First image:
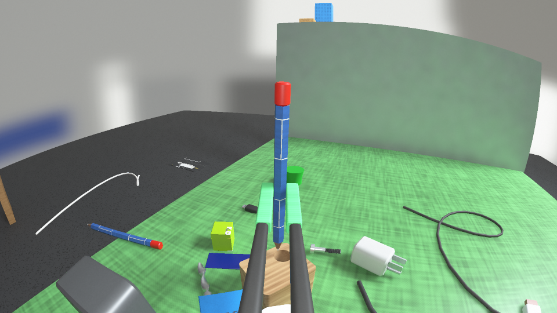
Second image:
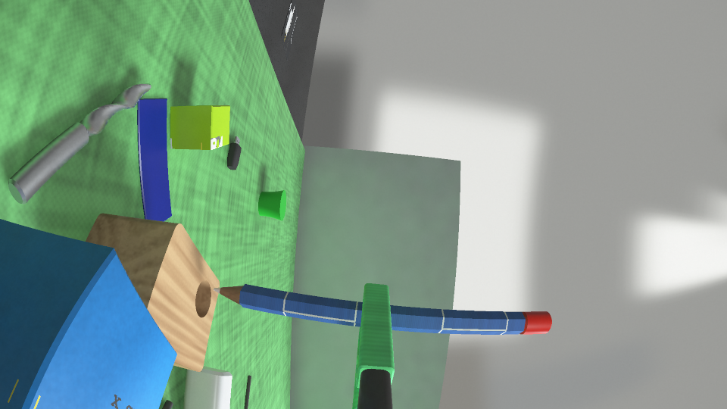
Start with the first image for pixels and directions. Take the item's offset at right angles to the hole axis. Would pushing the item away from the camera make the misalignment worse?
Yes
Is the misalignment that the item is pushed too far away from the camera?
Yes
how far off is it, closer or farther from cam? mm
farther, 2 mm
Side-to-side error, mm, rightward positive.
-5 mm
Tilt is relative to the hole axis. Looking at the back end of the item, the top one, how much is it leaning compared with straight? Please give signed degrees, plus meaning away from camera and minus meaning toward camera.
-6°
